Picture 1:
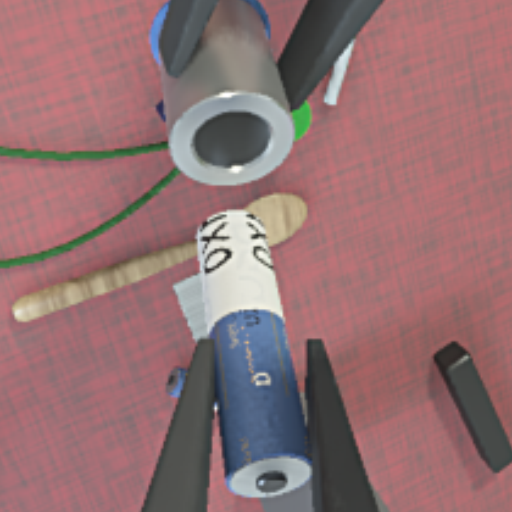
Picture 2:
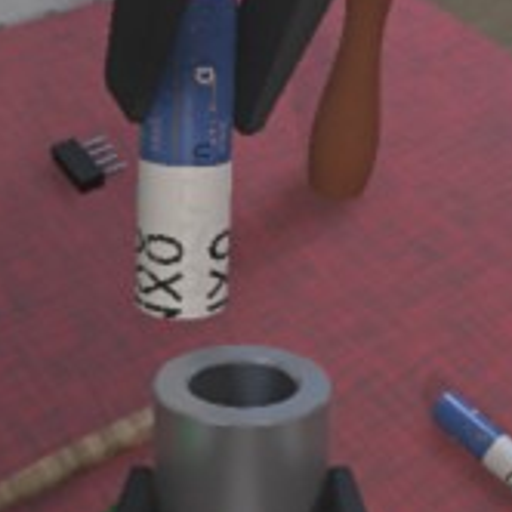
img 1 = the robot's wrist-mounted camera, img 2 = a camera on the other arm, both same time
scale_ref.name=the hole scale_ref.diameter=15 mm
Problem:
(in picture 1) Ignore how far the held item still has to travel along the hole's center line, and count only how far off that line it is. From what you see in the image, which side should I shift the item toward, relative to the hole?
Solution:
The right
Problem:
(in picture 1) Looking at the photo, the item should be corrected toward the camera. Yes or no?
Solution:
Yes
